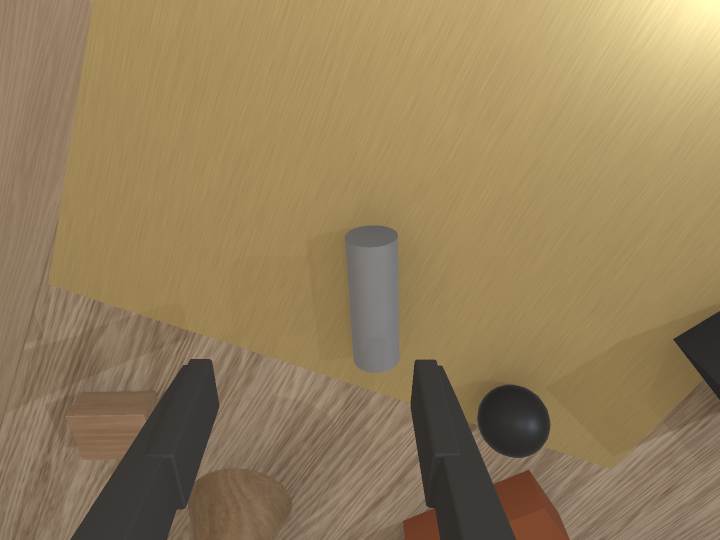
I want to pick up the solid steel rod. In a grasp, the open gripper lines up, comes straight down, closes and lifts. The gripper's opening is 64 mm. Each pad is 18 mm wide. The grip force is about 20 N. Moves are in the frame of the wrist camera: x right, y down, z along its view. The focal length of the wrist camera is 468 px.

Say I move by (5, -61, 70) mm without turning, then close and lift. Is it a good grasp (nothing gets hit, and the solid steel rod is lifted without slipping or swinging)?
No
